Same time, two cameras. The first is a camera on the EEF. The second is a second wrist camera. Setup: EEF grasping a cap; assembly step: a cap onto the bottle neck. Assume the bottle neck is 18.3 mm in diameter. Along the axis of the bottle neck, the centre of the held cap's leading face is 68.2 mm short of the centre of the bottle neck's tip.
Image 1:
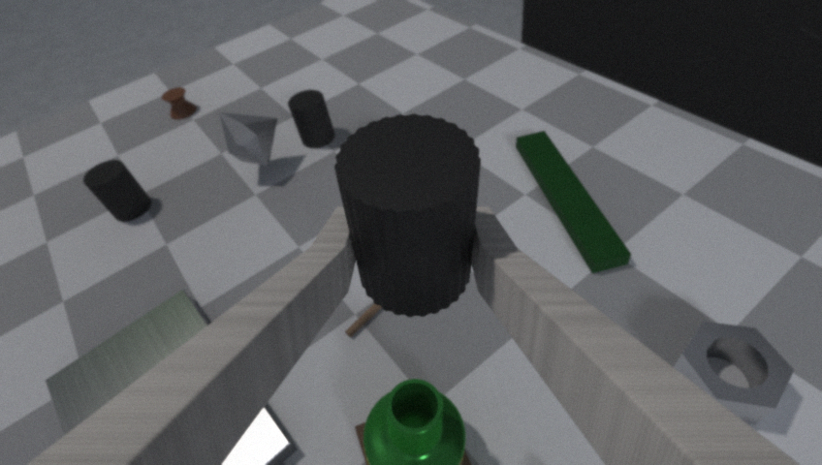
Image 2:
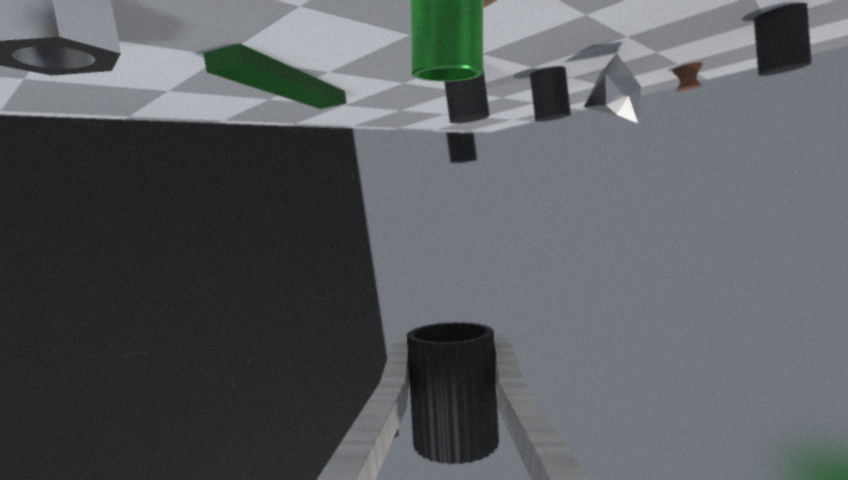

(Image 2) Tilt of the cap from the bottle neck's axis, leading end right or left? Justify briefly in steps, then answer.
Leading end at [450, 332]
30 mm back along its center line: [455, 438]
If it were straight, that would be at [451, 434]
The difference has a component of 4.6 px right
At about 3.56 px/mm, that's 4.6 / 3.56 = 1.3 mm
Its back end leans asin(1.3 / 30) = 2° that way, so its leading end points left
Answer: Left

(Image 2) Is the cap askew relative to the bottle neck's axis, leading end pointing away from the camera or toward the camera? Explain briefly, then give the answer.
If it were straight, the cap would be seen about 109° from end-on
It's seen about 104° from end-on
Its back end leans 109 - 104 = 5° toward the camera, so its leading end points away from the camera
Answer: Away
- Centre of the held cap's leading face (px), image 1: [415, 268]
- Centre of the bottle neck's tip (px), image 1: [414, 404]
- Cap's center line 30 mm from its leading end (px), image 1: [407, 162]
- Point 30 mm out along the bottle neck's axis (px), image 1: [414, 357]
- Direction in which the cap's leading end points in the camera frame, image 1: [0.04, 0.64, 0.77]
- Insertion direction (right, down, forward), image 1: [0.00, 0.69, 0.72]
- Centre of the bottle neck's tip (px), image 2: [447, 74]
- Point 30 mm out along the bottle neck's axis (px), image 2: [448, 192]
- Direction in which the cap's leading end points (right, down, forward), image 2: [-0.06, -1.00, -0.06]
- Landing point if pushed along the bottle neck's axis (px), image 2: [447, 74]
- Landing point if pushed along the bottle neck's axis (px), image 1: [414, 404]
